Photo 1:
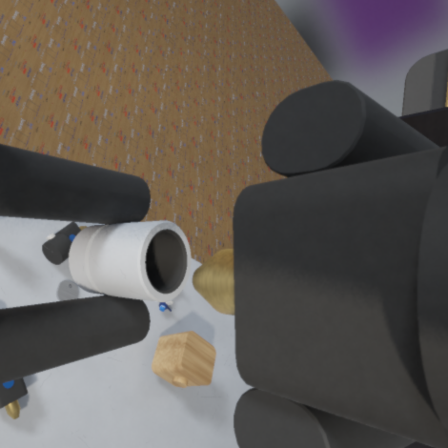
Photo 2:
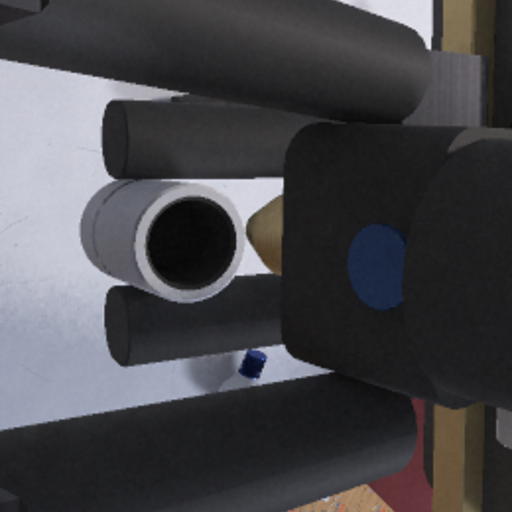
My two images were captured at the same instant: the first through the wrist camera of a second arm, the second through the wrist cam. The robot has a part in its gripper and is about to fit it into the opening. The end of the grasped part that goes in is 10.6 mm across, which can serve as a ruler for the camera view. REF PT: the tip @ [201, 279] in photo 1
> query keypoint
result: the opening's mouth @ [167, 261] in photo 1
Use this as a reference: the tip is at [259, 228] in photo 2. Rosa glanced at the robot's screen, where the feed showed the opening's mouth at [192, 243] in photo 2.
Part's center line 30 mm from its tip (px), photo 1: [392, 290]
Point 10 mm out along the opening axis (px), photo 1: [208, 262]
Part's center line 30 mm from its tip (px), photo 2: [437, 258]
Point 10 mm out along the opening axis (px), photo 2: [224, 251]
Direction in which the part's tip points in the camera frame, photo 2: [-0.78, -0.10, 0.62]
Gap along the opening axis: 11 mm
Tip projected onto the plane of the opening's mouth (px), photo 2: [220, 221]
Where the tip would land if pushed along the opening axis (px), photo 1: [153, 276]
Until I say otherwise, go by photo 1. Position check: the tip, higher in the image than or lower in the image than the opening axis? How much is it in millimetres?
Lower, 3 mm
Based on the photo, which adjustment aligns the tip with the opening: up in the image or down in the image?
Up
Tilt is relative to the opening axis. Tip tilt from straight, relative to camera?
10° away from the camera.
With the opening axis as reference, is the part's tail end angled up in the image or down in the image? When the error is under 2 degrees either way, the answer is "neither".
neither
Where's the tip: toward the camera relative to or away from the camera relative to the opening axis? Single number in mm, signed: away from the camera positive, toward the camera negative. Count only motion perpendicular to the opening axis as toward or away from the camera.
-4
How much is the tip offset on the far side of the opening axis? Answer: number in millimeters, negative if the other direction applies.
-4
